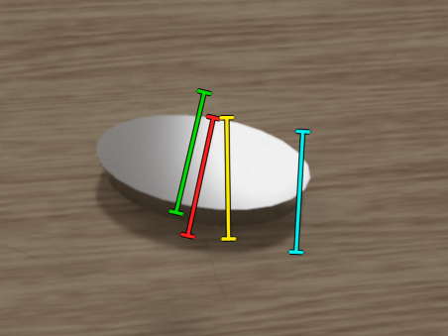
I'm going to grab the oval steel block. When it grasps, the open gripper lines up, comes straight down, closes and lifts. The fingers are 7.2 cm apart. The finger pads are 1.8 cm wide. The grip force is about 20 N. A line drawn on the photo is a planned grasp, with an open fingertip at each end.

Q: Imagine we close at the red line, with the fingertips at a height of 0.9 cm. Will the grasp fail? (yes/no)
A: no
